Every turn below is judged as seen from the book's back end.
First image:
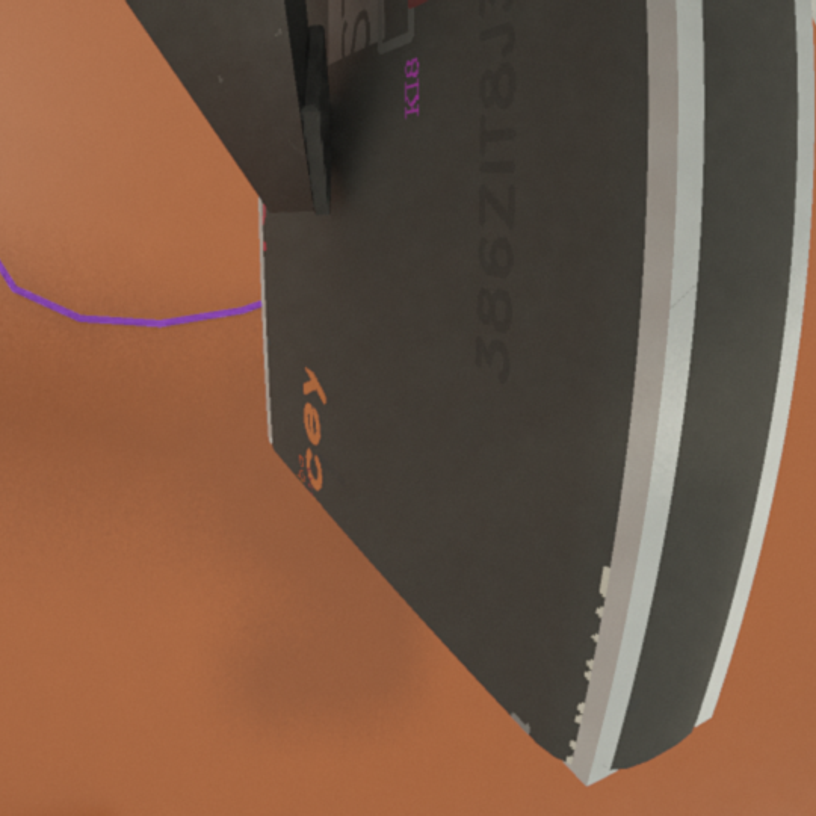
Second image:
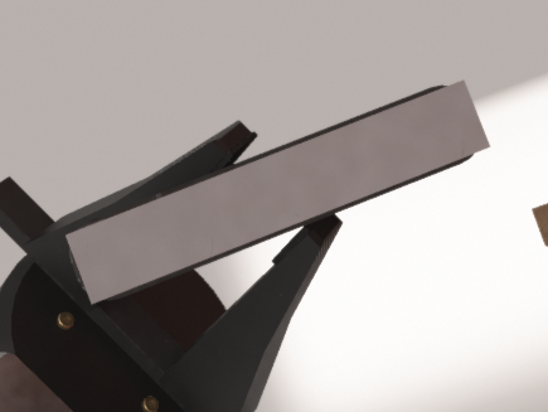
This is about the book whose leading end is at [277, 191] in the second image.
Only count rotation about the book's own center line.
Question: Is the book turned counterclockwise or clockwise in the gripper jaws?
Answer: counterclockwise
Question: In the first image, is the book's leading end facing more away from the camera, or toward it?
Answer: away
